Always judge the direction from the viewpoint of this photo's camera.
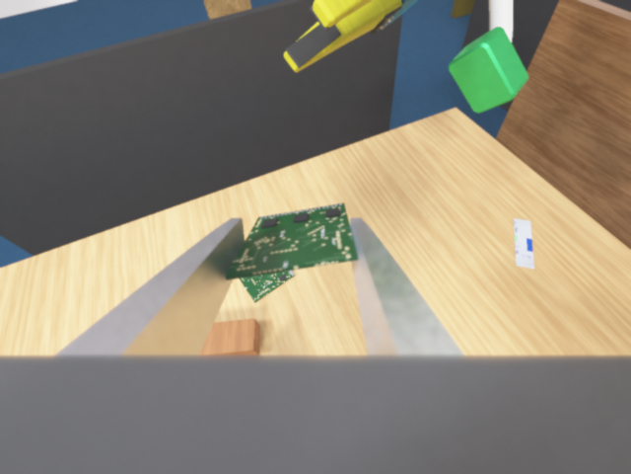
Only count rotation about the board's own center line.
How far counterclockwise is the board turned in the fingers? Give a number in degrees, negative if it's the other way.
9.9
